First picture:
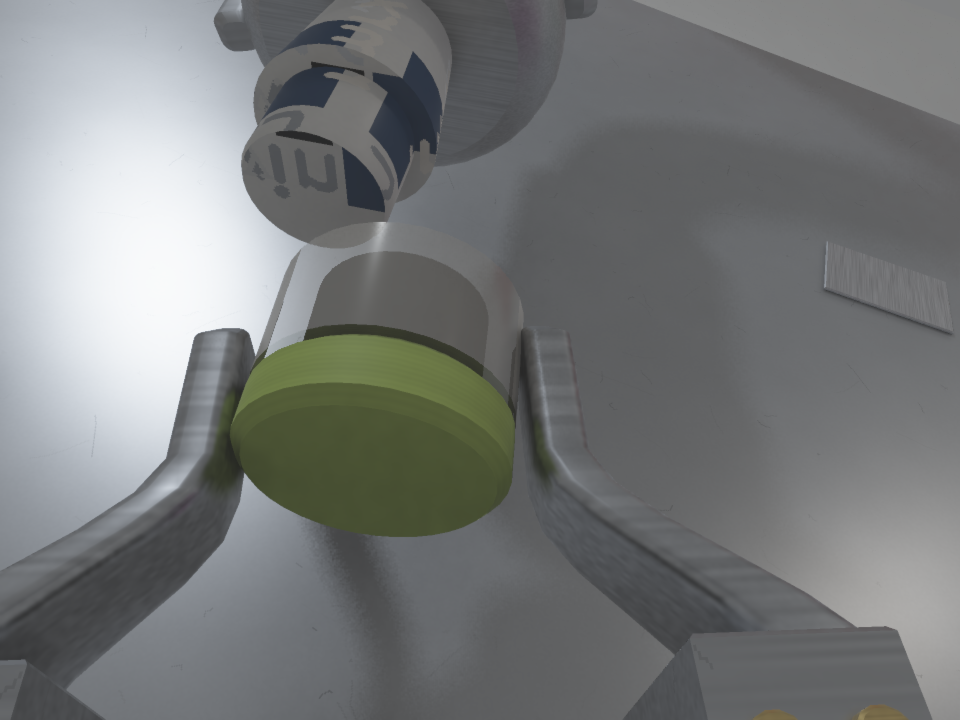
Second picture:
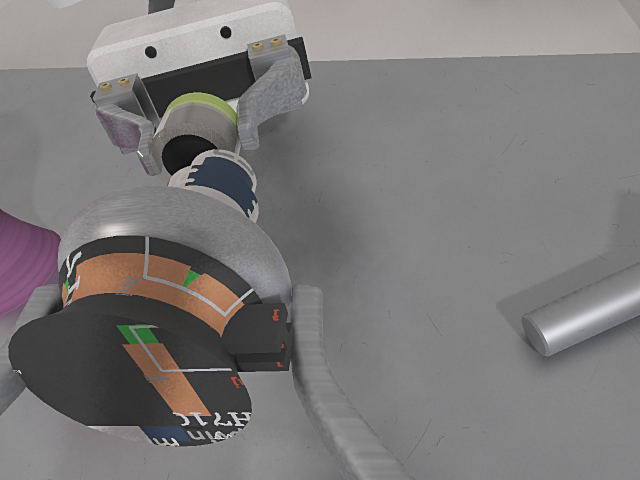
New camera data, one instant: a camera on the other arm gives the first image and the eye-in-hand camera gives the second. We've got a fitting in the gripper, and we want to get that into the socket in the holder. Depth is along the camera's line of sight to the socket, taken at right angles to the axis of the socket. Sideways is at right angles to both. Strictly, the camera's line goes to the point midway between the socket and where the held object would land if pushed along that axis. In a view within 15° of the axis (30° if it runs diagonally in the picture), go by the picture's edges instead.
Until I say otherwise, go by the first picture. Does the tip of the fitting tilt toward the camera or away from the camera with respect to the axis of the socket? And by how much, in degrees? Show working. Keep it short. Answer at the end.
Tip at (313, 193)
50 mm back along its center line: (406, 13)
If it were straight, that would be at (376, 15)
The difference has a component of 13.3 px toward the camera
At about 5.26 px/mm, that's 13.3 / 5.26 = 2.5 mm
Its back end leans asin(2.5 / 50) = 3° that way, so its tip points away from the camera
Final answer: 3° away
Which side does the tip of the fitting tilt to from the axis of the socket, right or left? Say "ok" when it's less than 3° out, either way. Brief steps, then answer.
Tip at (313, 193)
50 mm back along its center line: (406, 13)
If it were straight, that would be at (376, 15)
The difference has a component of 29.0 px right
At about 5.74 px/mm, that's 29.0 / 5.74 = 5.1 mm
Its back end leans asin(5.1 / 50) = 6° that way, so its tip points left
Final answer: left
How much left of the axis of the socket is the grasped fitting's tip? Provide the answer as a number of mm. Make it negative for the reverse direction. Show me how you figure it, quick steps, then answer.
Tip at (313, 193), socket at (403, 314)
Gap along the axis ≈ 17.8 mm
Pushed straight in, it lands at (281, 285)
Its miss has a component of 125.3 px left
Scale that way ≈ 8.09 px/mm
Offset = 125.3 / 8.09 = 15.5 mm
Final answer: 15.5
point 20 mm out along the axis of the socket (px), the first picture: (424, 211)
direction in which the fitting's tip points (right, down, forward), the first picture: [-0.20, 0.78, -0.60]
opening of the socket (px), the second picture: (192, 161)
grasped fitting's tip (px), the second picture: (224, 176)
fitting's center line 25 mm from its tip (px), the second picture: (202, 227)
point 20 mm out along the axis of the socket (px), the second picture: (181, 195)
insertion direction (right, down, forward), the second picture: [0.00, -0.67, 0.74]
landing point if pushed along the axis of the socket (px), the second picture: (231, 146)
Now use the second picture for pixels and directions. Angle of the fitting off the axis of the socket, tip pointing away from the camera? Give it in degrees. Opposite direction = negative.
-2
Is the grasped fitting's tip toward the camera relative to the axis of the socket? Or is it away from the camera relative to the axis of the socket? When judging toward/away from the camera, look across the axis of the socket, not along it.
toward
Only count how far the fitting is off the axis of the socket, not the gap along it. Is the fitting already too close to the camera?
Yes
